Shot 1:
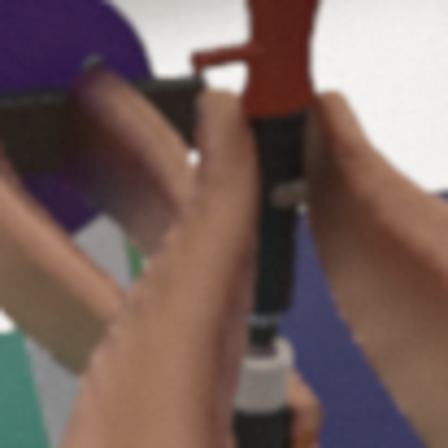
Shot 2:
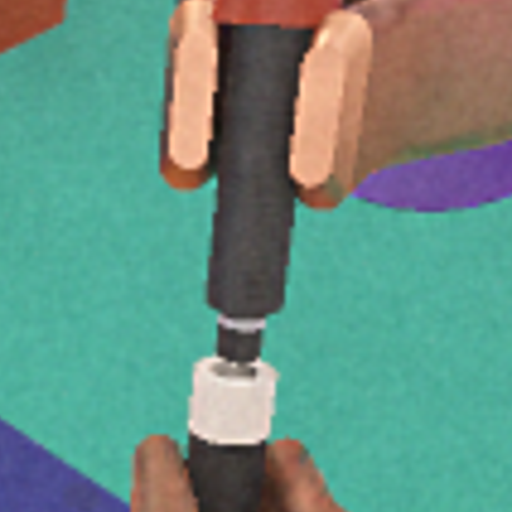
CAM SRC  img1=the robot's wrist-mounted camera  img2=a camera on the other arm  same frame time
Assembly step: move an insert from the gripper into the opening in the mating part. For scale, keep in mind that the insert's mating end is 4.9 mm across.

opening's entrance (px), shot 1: (258, 349)
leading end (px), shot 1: (259, 338)
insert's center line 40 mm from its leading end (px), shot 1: (281, 52)
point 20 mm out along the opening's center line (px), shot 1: (268, 215)
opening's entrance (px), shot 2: (235, 370)
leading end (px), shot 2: (237, 355)
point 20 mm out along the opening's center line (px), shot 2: (257, 182)
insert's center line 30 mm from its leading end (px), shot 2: (271, 58)
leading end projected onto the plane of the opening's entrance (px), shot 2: (236, 370)
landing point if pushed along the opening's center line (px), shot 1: (258, 349)
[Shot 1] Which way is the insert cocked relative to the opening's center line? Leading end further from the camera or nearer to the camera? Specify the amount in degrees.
0°
